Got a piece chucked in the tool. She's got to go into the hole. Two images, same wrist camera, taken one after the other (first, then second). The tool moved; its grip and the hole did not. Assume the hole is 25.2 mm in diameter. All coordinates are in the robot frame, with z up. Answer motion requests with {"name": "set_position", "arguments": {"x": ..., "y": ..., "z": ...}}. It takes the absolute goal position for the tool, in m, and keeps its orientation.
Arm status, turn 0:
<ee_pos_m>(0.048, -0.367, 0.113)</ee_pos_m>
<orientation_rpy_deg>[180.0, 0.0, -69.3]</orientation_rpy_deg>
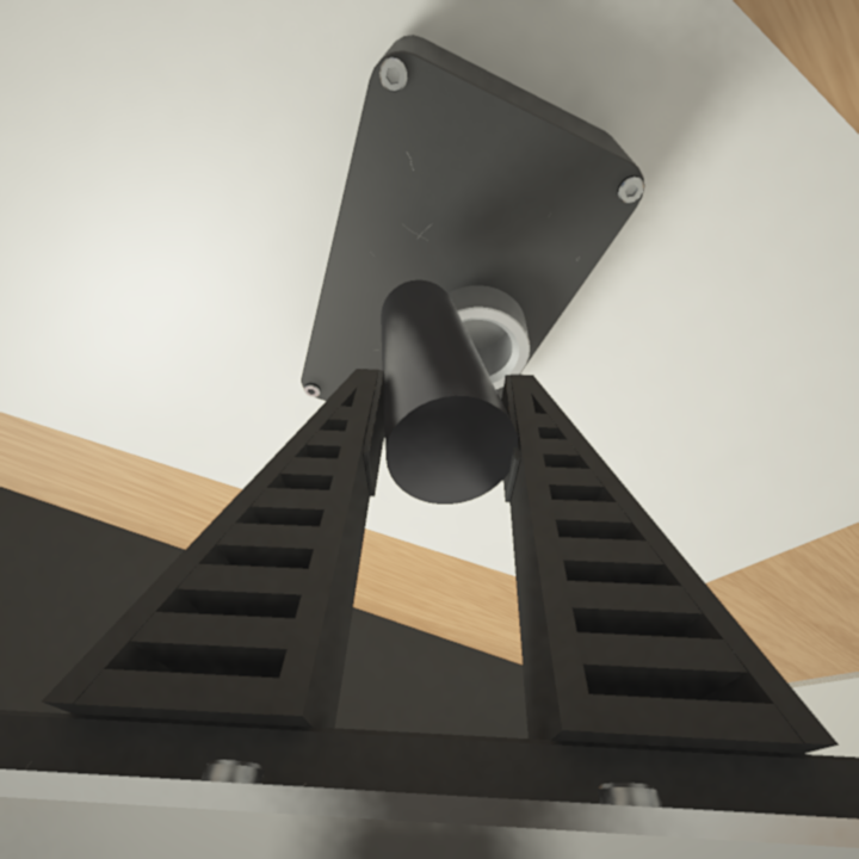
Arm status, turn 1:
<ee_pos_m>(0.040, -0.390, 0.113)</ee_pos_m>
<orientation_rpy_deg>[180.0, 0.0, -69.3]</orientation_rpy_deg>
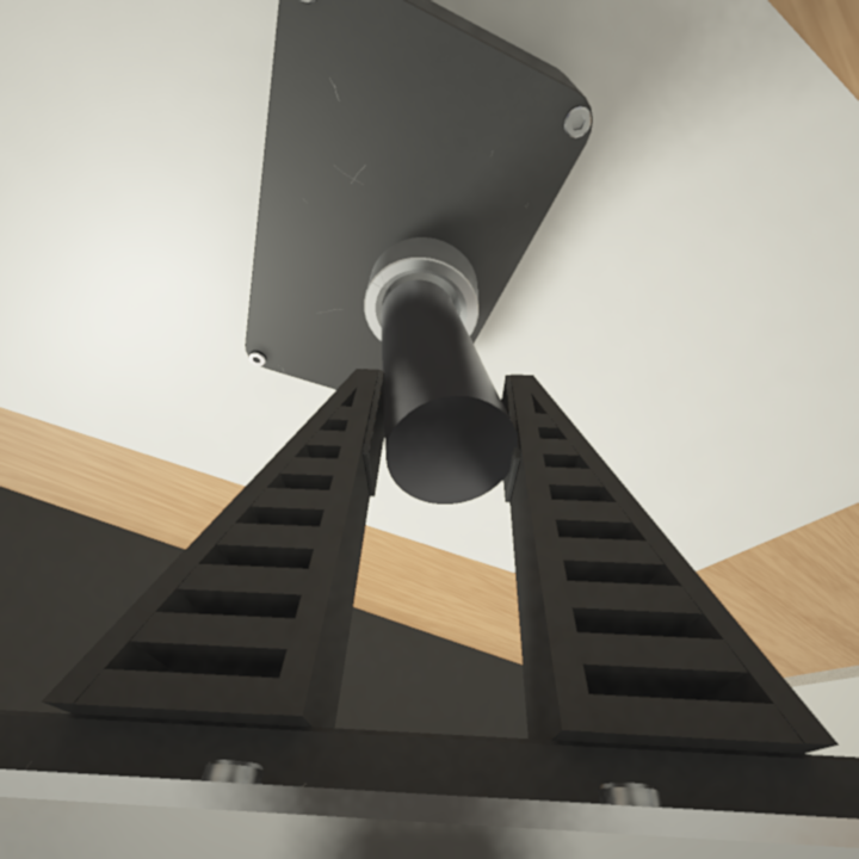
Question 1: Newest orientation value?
[180.0, 0.0, -69.3]
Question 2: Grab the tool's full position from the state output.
(0.040, -0.390, 0.113)
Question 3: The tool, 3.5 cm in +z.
{"name": "set_position", "arguments": {"x": 0.040, "y": -0.390, "z": 0.148}}
